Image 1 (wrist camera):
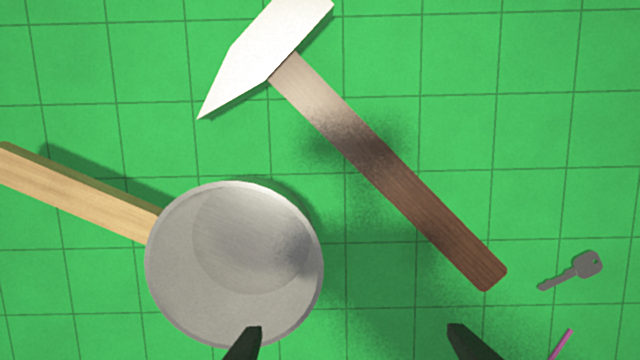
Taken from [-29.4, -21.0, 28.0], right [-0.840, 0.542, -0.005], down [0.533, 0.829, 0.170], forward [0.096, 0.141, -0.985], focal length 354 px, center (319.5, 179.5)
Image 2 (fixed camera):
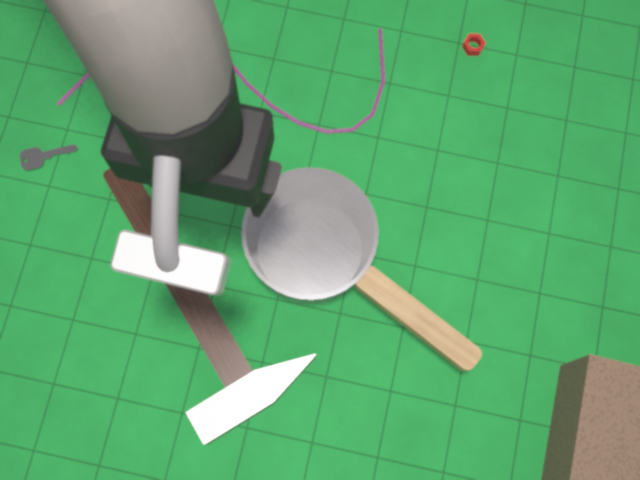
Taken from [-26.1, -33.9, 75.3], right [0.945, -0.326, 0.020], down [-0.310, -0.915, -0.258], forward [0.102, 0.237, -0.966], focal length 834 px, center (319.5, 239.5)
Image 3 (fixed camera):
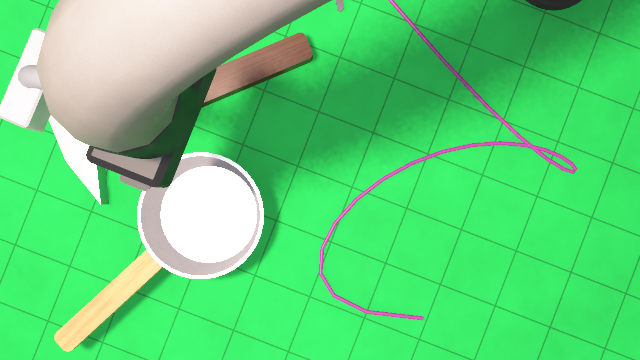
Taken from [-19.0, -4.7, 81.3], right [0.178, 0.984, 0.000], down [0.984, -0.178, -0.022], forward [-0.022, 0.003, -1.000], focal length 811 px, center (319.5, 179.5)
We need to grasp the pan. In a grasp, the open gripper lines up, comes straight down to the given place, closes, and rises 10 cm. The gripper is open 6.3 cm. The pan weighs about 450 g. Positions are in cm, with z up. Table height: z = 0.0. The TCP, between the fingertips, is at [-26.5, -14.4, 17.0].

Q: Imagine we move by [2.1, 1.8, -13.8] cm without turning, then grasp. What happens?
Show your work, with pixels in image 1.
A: Open fingertips: [282, 253] and [368, 252]
Their height above the table: 3.1 cm
Way in: clear.
The fingers overlap it by 3.0 cm from their tips.
Width at the pads: 0.7 cm
Once gripped, the pads press on it about 5° from head-on.
Weight: about 450 g
Center of mass: [235, 244], 6.4 cm horizontally from the middle of where it's gripped
The pads can hold that.
Answer: It's held firmly, and lifts cleanly.
